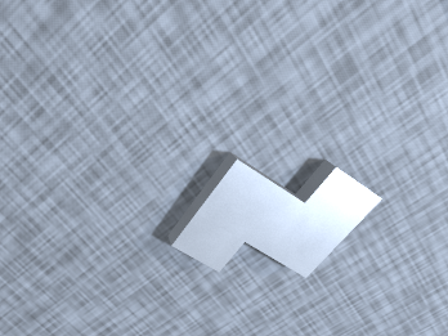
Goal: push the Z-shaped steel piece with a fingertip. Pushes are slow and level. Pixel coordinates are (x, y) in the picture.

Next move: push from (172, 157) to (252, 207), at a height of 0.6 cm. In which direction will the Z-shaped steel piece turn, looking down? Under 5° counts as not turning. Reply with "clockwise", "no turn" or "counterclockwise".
no turn
